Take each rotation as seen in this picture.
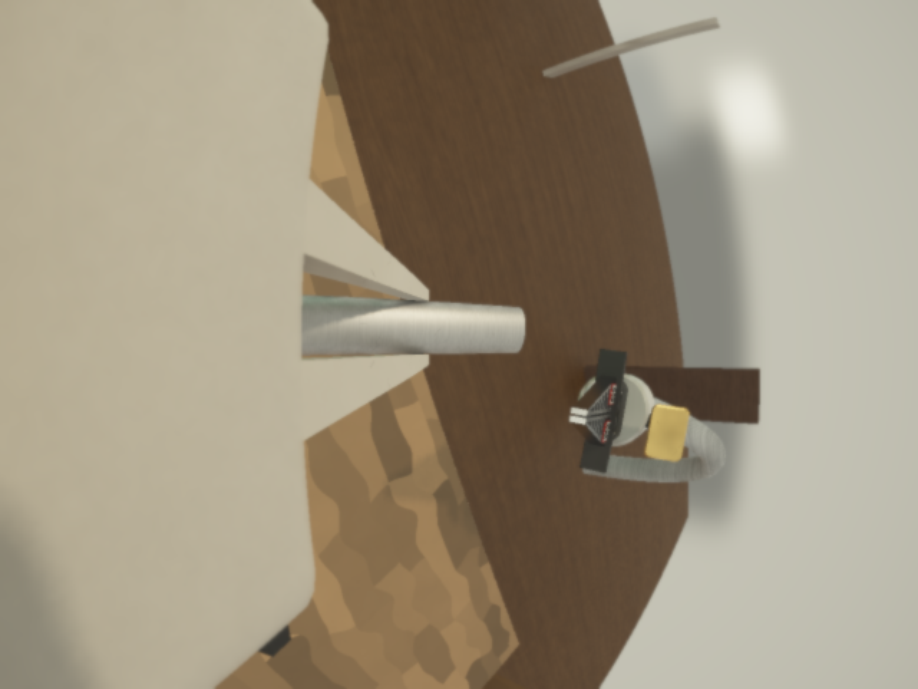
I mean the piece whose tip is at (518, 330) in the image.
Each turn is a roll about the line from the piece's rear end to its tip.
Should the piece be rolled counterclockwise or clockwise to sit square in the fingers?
Counterclockwise
